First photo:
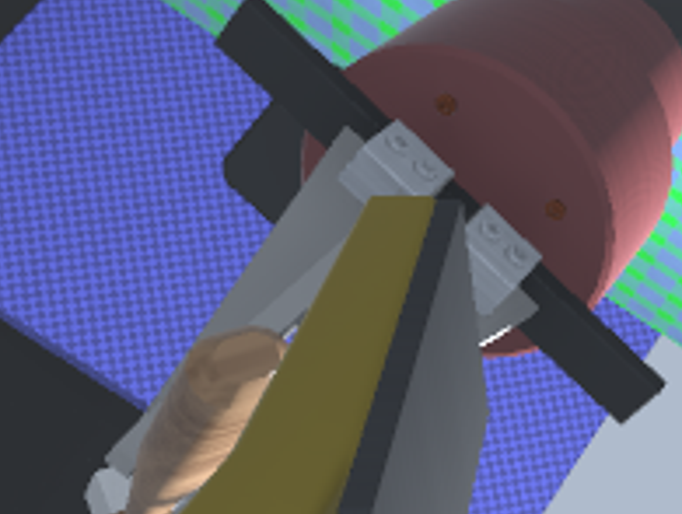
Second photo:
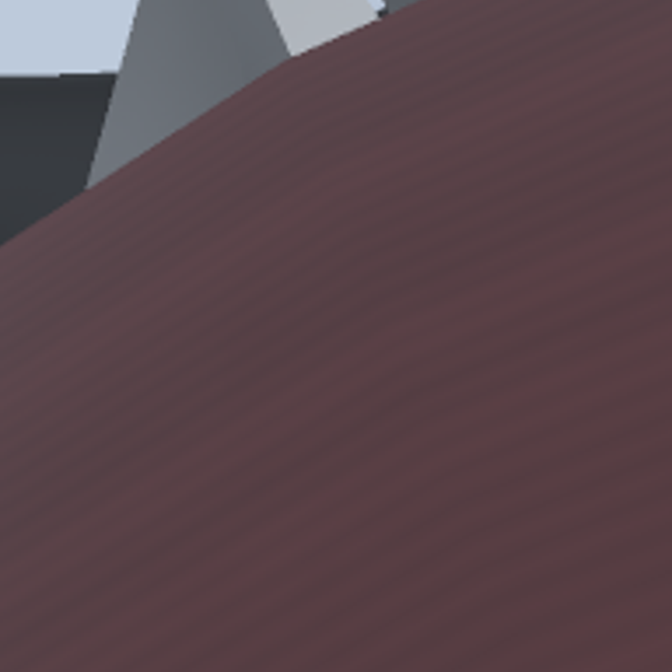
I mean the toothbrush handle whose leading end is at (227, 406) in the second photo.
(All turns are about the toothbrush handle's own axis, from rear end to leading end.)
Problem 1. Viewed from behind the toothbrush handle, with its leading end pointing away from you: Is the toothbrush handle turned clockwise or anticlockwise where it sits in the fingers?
Anticlockwise
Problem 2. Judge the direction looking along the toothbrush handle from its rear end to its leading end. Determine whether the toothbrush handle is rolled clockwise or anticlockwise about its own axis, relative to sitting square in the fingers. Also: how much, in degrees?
27° anticlockwise
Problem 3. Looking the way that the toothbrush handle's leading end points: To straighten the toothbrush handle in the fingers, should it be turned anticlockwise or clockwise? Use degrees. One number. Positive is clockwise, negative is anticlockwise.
27
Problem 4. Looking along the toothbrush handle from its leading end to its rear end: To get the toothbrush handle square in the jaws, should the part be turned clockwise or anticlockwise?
Anticlockwise
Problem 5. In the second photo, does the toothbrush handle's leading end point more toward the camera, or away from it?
Away
